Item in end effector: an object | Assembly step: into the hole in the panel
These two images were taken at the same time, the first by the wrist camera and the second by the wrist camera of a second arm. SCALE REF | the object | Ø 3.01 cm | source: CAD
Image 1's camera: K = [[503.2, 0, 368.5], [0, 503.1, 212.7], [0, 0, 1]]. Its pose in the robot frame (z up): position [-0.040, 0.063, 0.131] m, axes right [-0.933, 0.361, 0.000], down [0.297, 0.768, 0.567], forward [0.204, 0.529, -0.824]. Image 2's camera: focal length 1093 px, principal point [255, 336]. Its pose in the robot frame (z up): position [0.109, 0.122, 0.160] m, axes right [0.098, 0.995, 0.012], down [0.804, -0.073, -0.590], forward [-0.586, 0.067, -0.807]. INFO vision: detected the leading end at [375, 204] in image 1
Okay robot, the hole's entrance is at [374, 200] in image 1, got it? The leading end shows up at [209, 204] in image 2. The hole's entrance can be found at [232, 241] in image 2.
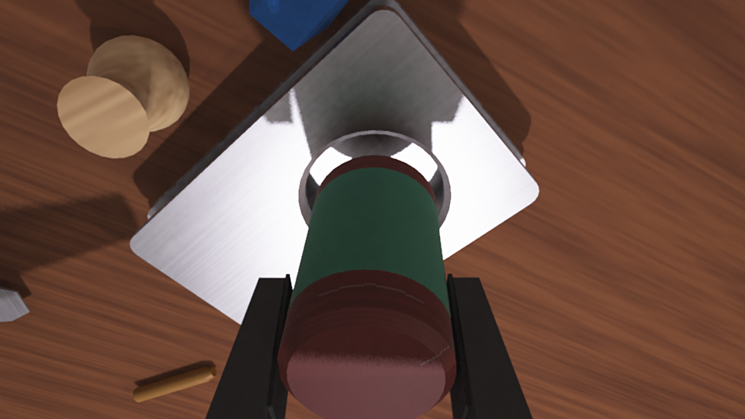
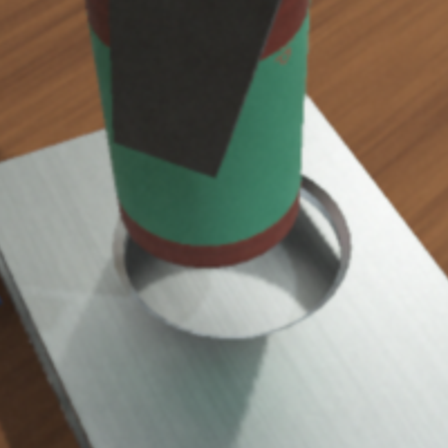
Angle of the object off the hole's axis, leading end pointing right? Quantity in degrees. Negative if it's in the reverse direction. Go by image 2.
1
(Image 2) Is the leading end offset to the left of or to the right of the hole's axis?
Left
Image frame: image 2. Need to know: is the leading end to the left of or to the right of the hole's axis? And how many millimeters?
Left, 3.7 mm
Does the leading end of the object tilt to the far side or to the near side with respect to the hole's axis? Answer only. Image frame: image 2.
Far side
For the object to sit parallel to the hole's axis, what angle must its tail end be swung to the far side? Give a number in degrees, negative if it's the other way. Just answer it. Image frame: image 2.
2
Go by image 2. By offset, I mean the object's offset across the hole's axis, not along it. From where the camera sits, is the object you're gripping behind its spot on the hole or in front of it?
Behind
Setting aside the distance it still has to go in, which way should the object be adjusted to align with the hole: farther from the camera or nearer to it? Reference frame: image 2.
Nearer
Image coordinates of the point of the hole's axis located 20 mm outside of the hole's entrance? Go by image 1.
[375, 247]
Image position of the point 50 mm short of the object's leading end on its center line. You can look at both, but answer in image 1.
[366, 366]
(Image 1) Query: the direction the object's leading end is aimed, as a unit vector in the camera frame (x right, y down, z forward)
[0.04, -0.56, 0.83]
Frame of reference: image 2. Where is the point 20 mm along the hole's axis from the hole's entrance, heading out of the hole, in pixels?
[231, 157]
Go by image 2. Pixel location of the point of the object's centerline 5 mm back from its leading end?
[208, 184]
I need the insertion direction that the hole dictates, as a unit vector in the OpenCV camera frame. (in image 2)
[-0.01, 0.59, 0.81]
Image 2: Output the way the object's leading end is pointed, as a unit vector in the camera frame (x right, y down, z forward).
[0.00, 0.56, 0.83]
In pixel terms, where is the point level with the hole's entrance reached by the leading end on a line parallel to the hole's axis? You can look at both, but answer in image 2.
[210, 235]
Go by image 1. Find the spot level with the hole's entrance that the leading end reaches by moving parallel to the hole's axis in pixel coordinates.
[375, 188]
